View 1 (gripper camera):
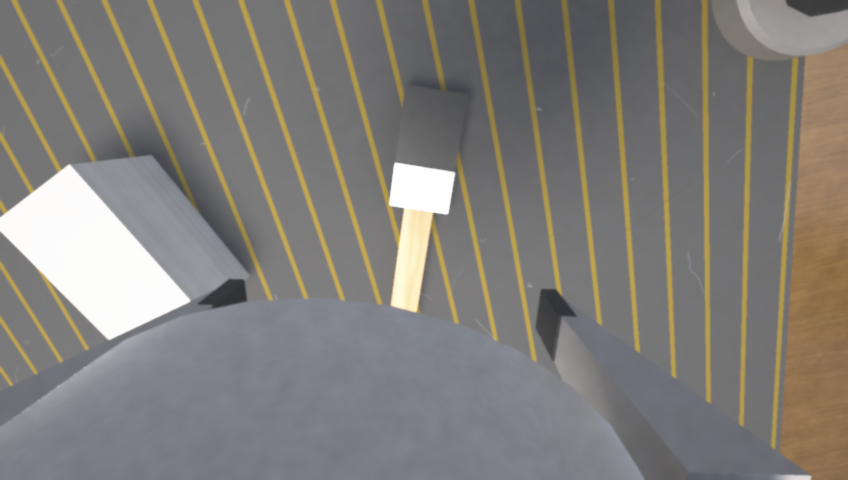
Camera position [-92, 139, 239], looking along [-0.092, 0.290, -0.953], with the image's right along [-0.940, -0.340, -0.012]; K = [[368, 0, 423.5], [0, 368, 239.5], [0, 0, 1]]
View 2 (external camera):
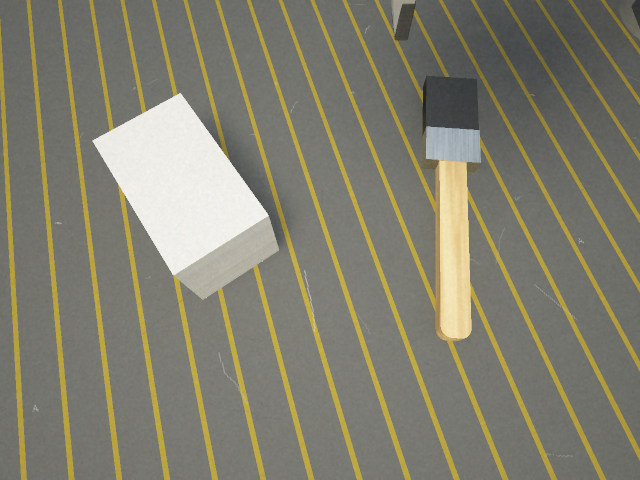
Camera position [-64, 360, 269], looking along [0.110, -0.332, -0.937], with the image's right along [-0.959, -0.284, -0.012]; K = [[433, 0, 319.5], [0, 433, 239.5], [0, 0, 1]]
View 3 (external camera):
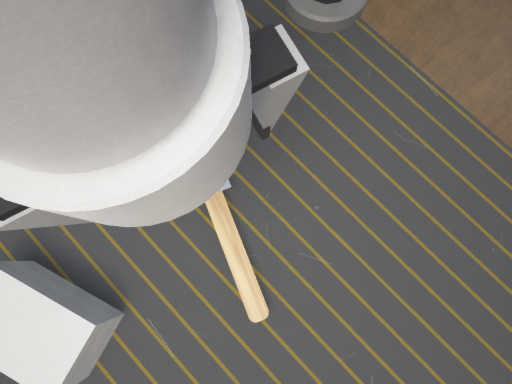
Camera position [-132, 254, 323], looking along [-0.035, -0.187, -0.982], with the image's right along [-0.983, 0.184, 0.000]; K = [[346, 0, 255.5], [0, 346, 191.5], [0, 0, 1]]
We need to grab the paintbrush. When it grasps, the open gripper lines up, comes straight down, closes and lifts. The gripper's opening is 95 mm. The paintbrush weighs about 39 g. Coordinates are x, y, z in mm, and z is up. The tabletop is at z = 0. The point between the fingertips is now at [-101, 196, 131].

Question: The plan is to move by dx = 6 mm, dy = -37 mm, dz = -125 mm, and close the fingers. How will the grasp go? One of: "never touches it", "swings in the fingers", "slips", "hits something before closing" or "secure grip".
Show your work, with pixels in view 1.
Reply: Open fingertips: [345, 153] and [497, 158]
Their height above the table: 5 mm
Way in: clear.
The fingers overlap it by 8 mm from their tips.
Width at the pads: 37 mm
Once gripped, the pads press on it head-on.
Weight: about 39 g
Center of mass: [417, 218], 39 mm horizontally from the middle of where it's gripped
The pads can hold that.
Answer: secure grip

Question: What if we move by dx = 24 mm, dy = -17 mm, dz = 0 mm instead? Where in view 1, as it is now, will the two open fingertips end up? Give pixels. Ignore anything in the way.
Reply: [183, 230] and [490, 239]

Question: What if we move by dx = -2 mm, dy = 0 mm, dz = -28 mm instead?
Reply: [286, 268] and [522, 276]

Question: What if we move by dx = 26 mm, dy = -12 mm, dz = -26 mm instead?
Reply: [218, 218] and [468, 226]

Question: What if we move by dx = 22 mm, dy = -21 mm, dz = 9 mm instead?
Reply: [172, 226] and [509, 237]
